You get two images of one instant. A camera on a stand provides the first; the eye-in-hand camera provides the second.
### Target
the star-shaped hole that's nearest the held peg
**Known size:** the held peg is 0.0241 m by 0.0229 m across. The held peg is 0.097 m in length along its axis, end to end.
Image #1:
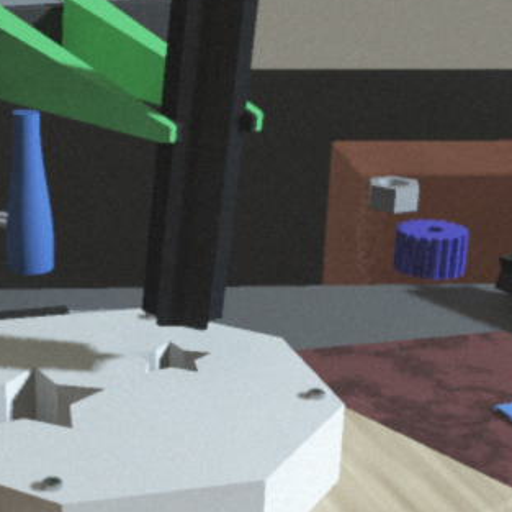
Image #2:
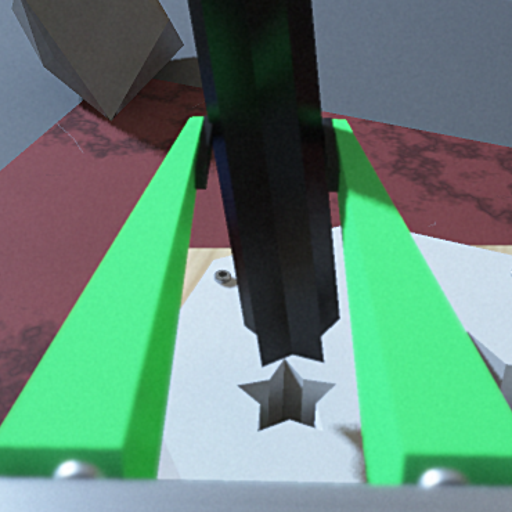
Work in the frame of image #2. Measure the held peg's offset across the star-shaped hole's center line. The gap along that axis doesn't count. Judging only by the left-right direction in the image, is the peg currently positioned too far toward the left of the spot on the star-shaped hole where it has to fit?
No
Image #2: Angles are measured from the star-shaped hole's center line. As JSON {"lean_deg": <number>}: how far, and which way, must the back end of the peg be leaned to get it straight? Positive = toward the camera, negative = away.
{"lean_deg": -2.6}
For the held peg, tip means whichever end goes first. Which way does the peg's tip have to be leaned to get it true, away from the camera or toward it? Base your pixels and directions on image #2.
Toward
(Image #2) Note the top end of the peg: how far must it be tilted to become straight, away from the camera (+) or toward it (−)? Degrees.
2.6°
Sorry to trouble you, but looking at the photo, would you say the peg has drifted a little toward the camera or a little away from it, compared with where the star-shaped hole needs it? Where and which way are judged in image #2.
away
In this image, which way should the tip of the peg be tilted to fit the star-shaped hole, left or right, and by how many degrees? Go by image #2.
Left, 7.3 degrees
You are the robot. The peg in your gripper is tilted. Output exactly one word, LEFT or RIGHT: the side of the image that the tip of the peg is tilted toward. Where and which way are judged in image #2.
RIGHT
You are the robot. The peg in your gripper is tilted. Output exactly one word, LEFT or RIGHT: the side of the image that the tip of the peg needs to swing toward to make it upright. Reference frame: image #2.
LEFT
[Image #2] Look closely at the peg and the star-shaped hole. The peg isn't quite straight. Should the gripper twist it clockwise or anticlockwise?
anticlockwise
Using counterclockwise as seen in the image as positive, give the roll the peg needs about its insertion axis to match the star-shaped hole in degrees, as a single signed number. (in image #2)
2.8
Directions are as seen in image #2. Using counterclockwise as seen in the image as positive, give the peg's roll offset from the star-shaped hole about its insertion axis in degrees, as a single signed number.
-2.8
